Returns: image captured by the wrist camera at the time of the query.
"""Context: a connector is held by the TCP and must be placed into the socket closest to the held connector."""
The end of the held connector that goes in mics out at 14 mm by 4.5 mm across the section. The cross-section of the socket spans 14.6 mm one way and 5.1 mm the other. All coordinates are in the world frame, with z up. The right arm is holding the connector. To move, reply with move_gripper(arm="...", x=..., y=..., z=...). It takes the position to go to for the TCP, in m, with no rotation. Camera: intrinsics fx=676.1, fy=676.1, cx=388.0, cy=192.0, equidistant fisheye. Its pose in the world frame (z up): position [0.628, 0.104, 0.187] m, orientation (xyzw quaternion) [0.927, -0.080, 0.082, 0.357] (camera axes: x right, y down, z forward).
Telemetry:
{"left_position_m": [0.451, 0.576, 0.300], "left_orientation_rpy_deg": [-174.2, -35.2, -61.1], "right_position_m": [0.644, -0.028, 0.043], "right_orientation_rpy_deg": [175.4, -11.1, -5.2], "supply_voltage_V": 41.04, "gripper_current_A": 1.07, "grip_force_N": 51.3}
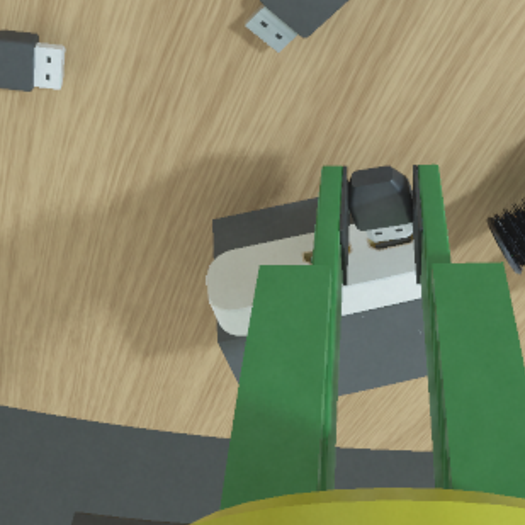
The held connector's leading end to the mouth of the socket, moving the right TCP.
move_gripper(arm="right", x=0.645, y=-0.036, z=0.038)
